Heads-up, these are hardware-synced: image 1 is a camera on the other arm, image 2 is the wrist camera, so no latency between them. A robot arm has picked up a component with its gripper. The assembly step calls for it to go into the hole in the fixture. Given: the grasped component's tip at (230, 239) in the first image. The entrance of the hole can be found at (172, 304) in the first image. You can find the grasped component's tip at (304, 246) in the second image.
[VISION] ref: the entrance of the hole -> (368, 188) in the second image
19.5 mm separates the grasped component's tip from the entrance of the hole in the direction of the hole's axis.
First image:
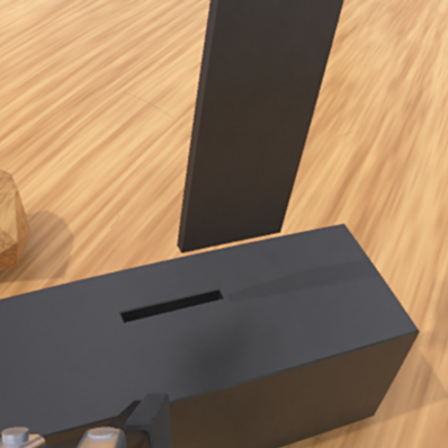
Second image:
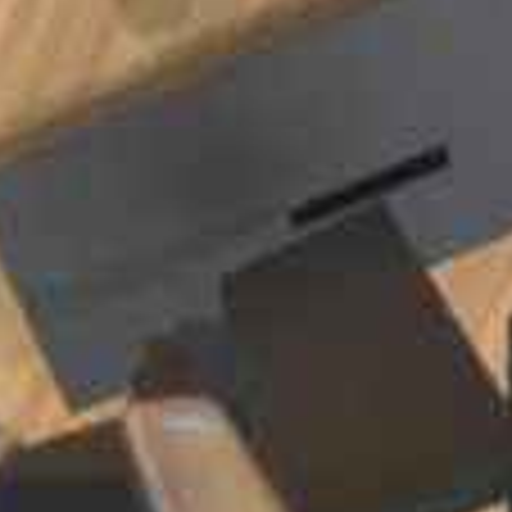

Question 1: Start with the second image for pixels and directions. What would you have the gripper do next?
Swing the component's back end 4 degrees to the right and 2 degrees toward the top of the picture, pivoting on its tip. Roll it 4 degrees clockwise, as seen from its back end. Shift the component 12.8 mm to the right and 5.7 mm toward the top of the picture. Then push it straight in.
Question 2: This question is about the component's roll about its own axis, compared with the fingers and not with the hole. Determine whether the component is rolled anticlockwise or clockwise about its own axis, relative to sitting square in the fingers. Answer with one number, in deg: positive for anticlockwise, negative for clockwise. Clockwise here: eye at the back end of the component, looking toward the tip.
26
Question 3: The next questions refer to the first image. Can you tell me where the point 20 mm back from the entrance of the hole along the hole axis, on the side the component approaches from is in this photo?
(174, 249)
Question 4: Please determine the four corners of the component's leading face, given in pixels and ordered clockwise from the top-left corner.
(176, 246), (274, 226), (280, 233), (181, 254)
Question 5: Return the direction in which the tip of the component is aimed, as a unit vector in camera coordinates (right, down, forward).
[-0.13, 0.63, 0.77]
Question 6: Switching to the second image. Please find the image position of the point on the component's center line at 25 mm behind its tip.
(318, 291)
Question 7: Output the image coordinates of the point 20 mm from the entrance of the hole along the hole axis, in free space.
(394, 210)
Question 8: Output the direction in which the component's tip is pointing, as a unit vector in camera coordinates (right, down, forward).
[0.13, -0.21, 0.97]
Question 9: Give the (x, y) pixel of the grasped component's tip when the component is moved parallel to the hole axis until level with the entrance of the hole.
(287, 222)
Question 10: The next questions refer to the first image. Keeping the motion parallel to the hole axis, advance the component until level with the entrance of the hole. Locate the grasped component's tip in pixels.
(223, 293)
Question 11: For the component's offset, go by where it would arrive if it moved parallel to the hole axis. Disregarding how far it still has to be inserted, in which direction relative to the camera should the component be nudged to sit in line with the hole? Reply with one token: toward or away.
toward
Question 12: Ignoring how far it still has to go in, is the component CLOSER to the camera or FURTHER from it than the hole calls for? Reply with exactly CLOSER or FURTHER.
FURTHER
